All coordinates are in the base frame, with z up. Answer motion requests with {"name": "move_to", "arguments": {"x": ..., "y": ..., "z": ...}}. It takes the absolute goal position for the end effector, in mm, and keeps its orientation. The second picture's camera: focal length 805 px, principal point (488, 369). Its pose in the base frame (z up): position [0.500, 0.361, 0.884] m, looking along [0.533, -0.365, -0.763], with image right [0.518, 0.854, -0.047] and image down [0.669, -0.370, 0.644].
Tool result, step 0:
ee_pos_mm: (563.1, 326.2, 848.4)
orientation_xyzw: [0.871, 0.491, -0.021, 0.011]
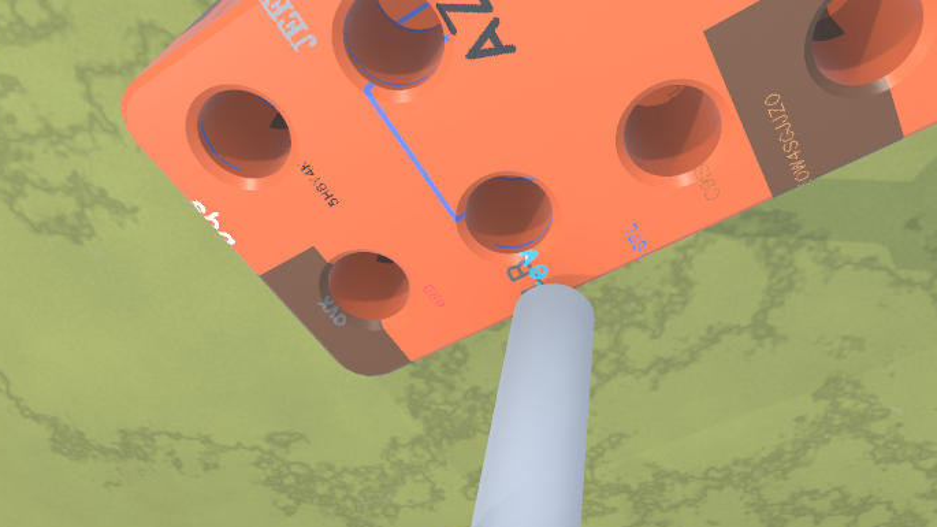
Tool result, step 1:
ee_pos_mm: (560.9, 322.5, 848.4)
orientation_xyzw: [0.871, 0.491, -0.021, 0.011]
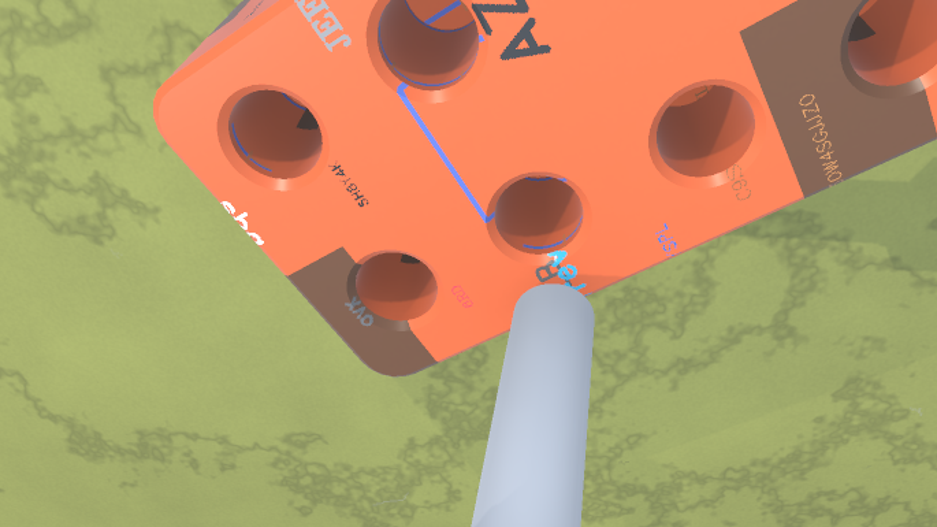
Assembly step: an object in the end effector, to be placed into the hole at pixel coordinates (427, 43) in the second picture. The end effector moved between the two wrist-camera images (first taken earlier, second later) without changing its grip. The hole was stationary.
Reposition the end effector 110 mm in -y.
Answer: {"name": "move_to", "arguments": {"x": 560.9, "y": 212.5, "z": 848.4}}

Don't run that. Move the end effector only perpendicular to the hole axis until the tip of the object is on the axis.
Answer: {"name": "move_to", "arguments": {"x": 518.6, "y": 327.7, "z": 848.4}}

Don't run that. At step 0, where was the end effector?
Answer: (563.1, 326.2, 848.4)
